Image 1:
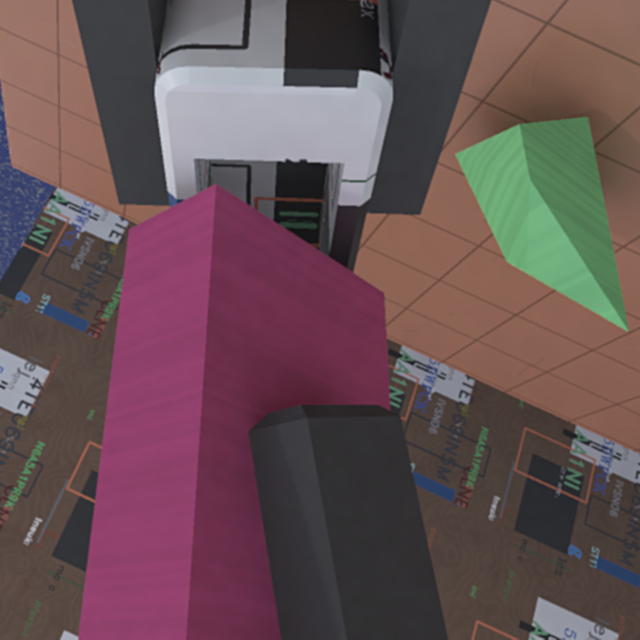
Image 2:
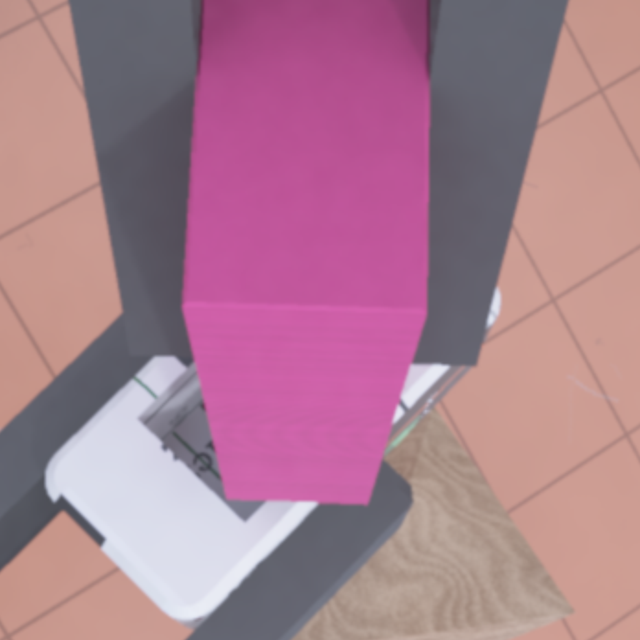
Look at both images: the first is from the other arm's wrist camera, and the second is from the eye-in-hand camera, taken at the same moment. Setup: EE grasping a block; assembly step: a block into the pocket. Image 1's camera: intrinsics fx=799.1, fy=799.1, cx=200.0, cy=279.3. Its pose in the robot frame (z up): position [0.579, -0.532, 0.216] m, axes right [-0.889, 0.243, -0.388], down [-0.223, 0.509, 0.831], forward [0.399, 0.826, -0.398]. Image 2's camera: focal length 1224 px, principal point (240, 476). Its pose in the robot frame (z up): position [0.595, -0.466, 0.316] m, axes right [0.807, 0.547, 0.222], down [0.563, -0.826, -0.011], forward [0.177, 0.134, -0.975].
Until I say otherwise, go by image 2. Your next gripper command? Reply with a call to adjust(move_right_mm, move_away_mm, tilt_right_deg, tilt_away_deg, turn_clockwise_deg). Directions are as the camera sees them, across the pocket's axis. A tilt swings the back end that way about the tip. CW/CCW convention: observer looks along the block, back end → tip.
adjust(-0.1, 0.2, -1, -2, 42)
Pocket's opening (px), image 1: (265, 246)
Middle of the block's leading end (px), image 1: (263, 260)
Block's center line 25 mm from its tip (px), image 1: (258, 410)
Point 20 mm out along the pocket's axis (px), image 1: (260, 358)
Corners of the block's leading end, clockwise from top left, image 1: (129, 227), (216, 181), (384, 291), (298, 320)
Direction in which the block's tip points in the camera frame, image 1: [0.06, -0.88, 0.48]
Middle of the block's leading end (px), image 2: (302, 354)
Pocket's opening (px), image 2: (301, 359)
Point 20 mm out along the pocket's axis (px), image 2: (300, 311)
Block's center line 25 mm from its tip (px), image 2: (304, 283)
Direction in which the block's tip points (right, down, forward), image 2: [0.04, 0.23, 0.97]
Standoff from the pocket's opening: 2.9 mm
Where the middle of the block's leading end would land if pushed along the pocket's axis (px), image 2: (302, 360)
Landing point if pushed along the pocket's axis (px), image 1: (263, 245)
